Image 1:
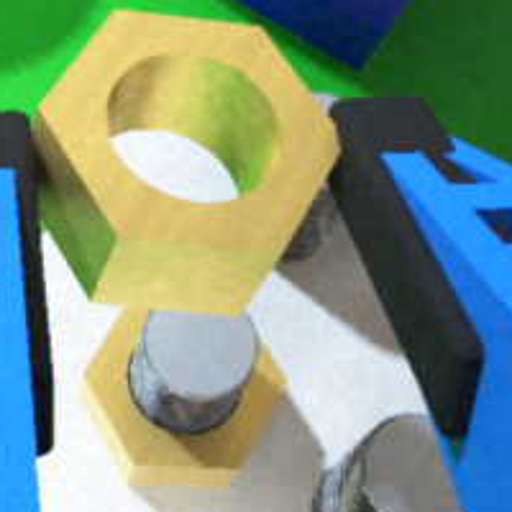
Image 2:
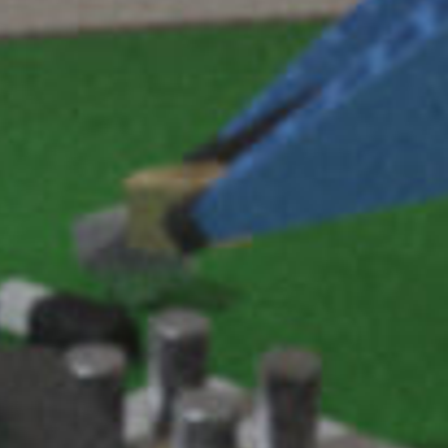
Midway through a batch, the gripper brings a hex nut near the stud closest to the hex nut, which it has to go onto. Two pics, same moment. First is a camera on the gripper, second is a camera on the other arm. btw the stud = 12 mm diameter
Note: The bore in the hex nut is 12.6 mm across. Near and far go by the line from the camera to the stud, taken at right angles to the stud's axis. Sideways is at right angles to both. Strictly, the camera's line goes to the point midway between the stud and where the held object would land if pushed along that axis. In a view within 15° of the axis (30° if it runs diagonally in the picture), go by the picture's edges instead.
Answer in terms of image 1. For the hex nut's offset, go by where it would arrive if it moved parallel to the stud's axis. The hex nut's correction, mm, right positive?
7.3 mm
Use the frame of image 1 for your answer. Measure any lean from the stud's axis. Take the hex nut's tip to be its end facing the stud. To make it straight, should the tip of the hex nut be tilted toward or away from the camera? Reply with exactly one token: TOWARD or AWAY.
AWAY
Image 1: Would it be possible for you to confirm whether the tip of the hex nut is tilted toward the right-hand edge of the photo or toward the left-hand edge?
It is tilted toward the left-hand edge.
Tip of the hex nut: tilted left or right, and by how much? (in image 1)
Left by 5°
